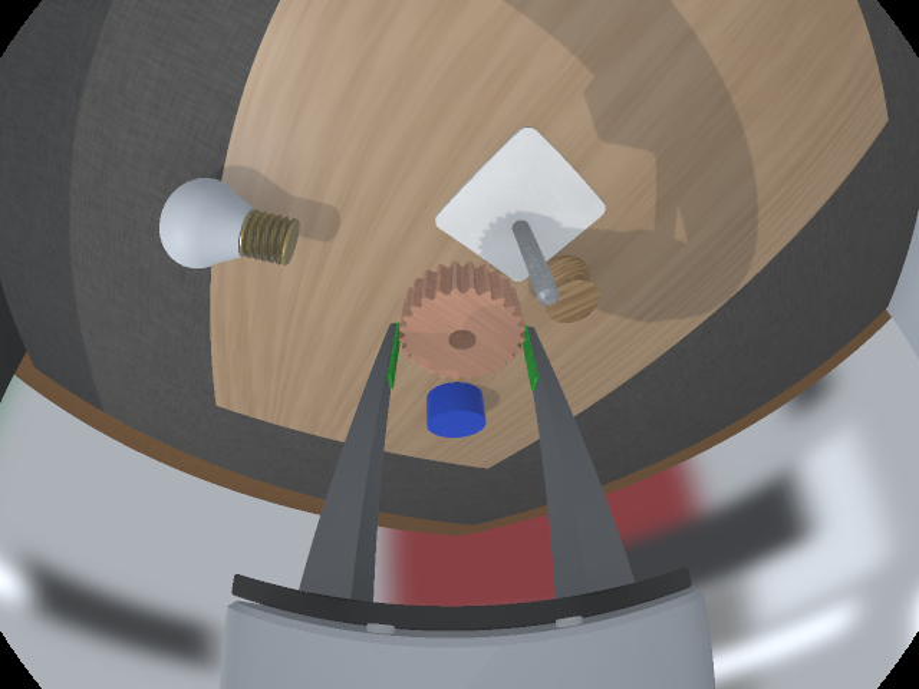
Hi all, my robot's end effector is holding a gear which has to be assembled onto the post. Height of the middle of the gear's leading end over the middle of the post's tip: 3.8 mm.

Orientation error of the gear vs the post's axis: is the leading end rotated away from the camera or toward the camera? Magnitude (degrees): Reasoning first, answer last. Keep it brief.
Leading end at (461, 310)
10 mm back along its center line: (462, 327)
If it were straight, that would be at (463, 328)
The difference has a component of 1.5 px toward the camera
At about 1.83 px/mm, that's 1.5 / 1.83 = 0.8 mm
Its tail end leans asin(0.8 / 10) = 5° that way, so its leading end points away from the camera
Final answer: Away, 5 degrees
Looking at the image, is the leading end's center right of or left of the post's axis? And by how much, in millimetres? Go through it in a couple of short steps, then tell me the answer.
Leading end at (461, 310), post at (549, 299)
Gap along the axis ≈ 3.8 mm
Pushed straight on, it lands at (460, 304)
Its miss has a component of 87.9 px left
Scale that way ≈ 2.39 px/mm
Offset = 87.9 / 2.39 = 36.8 mm
Final answer: Left, 36.8 mm
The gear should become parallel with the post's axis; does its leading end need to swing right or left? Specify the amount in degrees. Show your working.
Leading end at (461, 310)
10 mm back along its center line: (462, 327)
If it were straight, that would be at (463, 328)
The difference has a component of 0.8 px left
At about 2.58 px/mm, that's 0.8 / 2.58 = 0.3 mm
Its tail end leans asin(0.3 / 10) = 2° that way, so its leading end points right
Final answer: Left, 2 degrees
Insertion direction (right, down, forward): [-0.07, -0.75, 0.65]
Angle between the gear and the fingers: 0 degrees
